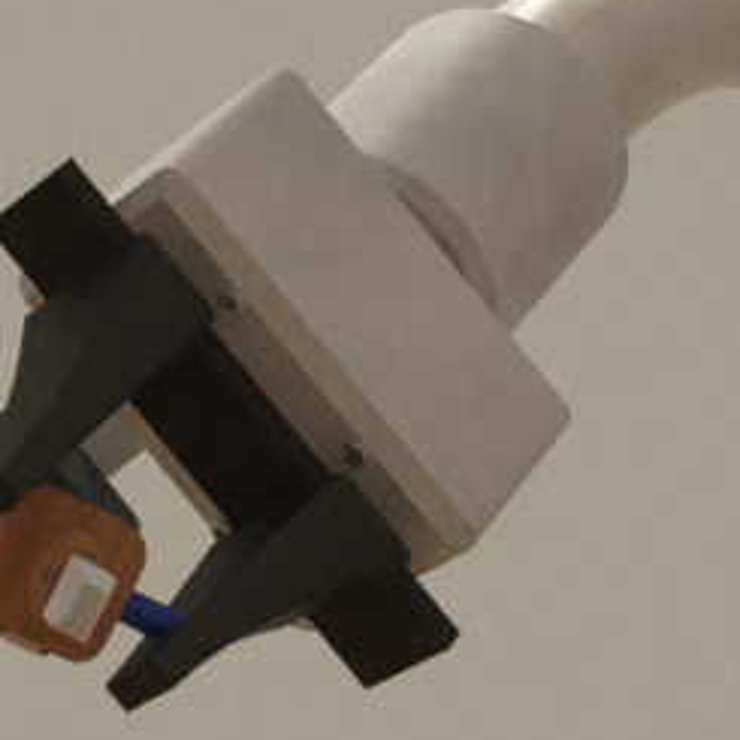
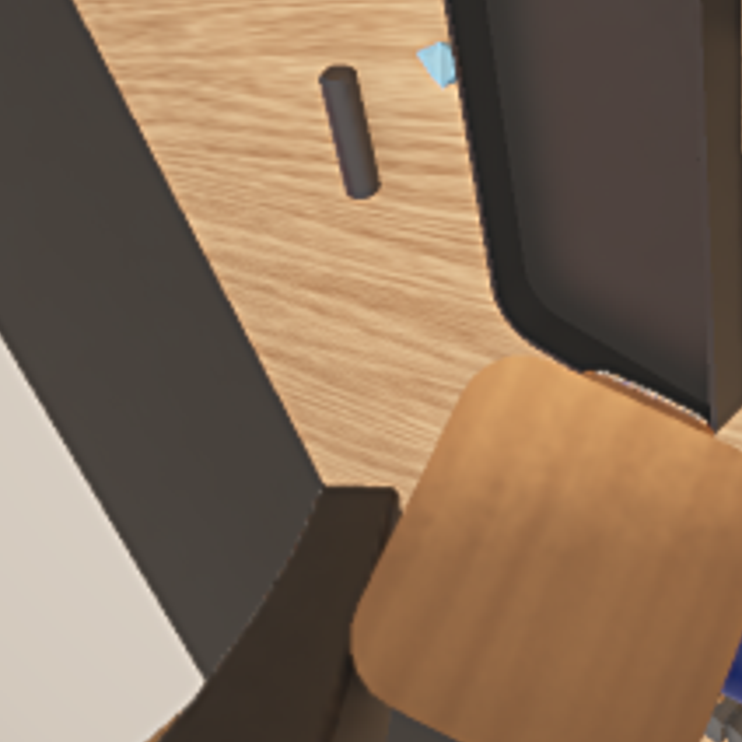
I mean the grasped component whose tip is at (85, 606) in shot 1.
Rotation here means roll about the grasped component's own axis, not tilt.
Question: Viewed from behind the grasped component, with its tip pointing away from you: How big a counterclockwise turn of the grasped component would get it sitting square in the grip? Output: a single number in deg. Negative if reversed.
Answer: 23
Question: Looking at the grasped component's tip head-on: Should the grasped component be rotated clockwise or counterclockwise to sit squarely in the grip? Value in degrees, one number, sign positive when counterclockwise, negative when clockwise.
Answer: -23
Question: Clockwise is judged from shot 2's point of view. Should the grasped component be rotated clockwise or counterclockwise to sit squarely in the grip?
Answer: counterclockwise
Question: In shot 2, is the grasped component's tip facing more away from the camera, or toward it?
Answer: away
